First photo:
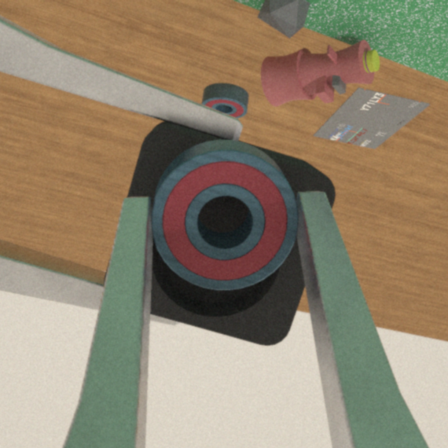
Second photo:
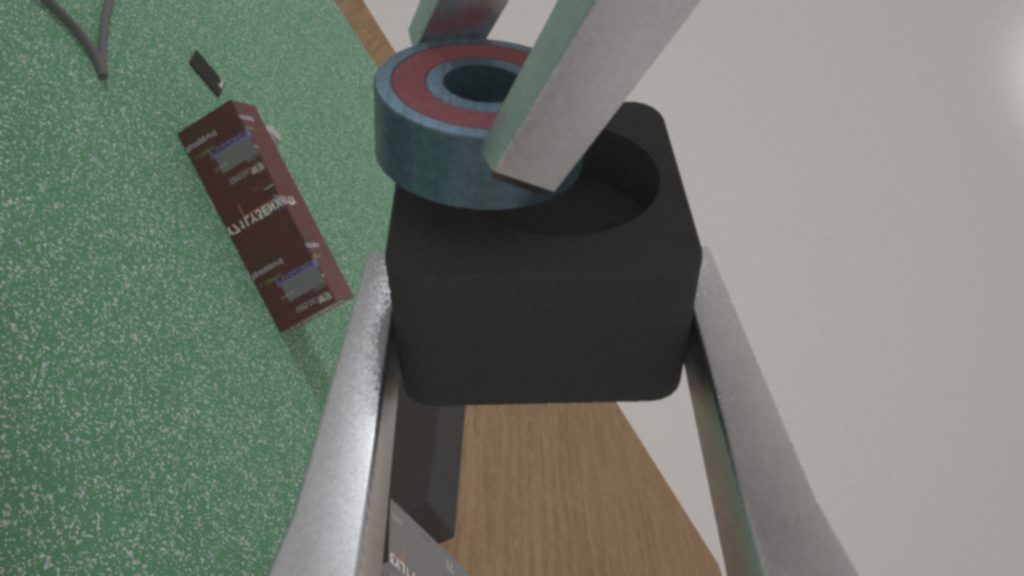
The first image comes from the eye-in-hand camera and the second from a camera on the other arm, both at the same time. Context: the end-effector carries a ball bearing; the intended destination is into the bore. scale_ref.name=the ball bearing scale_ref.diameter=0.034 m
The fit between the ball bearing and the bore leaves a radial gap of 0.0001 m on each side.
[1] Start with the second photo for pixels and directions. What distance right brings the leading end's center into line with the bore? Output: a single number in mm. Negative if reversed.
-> 13.5
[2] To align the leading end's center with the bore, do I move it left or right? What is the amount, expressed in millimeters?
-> Right, 13.5 mm
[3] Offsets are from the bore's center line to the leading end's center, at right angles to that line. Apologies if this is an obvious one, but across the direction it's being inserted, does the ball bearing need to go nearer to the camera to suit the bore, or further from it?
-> further
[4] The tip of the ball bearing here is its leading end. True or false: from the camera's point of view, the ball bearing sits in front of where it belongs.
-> True
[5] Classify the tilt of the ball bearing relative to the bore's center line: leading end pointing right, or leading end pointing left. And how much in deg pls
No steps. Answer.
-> Left, 6 degrees
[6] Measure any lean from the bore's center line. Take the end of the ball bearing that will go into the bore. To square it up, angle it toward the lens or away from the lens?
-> Away from the lens
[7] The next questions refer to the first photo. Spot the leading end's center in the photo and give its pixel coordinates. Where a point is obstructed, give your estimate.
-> (222, 207)
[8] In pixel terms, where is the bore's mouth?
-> (216, 254)
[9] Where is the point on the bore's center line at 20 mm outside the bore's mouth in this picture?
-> (218, 276)
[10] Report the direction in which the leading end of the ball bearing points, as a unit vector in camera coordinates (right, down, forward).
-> [-0.02, -0.31, 0.95]
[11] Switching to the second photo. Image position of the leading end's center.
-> (479, 150)
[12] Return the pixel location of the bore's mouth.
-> (559, 174)
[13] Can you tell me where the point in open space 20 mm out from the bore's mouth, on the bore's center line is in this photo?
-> (563, 67)
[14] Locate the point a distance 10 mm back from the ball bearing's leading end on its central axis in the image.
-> (483, 94)
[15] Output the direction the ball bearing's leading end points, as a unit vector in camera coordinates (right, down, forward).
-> [-0.09, 0.77, 0.63]
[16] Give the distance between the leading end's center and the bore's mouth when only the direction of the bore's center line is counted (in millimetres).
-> 6.9 mm
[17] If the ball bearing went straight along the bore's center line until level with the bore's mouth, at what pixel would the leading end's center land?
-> (480, 185)
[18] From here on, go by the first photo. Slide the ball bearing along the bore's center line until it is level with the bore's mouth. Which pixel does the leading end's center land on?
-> (221, 202)
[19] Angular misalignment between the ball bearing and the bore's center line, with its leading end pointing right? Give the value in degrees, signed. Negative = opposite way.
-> 0
